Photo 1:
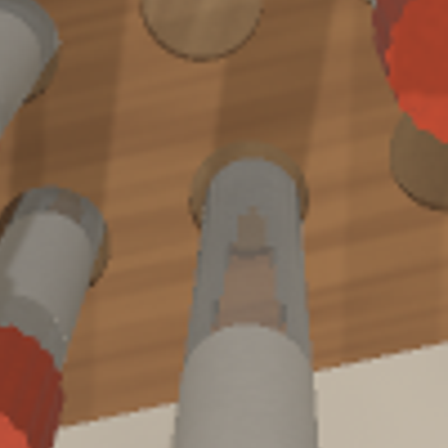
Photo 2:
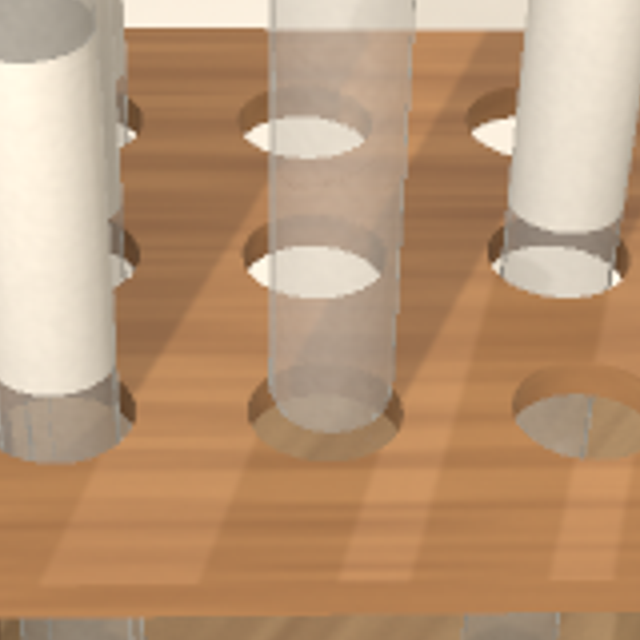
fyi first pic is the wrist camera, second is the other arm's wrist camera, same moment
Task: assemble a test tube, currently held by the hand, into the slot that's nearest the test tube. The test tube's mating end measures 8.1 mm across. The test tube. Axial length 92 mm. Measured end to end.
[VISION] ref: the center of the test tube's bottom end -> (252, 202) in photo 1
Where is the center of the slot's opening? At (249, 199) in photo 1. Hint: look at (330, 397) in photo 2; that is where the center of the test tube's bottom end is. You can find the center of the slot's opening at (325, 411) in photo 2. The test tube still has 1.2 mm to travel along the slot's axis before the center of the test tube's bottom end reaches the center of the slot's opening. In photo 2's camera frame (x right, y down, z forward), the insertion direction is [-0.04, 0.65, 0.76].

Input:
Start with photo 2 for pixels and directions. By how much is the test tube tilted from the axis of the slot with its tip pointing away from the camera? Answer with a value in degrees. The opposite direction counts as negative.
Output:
0
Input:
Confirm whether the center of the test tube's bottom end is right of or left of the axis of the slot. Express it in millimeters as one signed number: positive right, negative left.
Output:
0.3
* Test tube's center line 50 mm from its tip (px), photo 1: (246, 414)
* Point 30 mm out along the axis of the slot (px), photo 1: (246, 304)
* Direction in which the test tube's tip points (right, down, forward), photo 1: [0.01, -0.19, 0.98]
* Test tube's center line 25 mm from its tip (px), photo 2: (341, 47)
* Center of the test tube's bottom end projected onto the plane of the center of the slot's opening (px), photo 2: (329, 411)
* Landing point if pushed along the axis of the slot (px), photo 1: (252, 198)
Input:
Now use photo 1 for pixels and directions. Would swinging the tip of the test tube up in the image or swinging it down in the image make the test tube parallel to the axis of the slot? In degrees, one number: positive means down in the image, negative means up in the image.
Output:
0
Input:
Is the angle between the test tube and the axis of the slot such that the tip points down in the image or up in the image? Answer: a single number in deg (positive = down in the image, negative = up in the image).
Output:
0
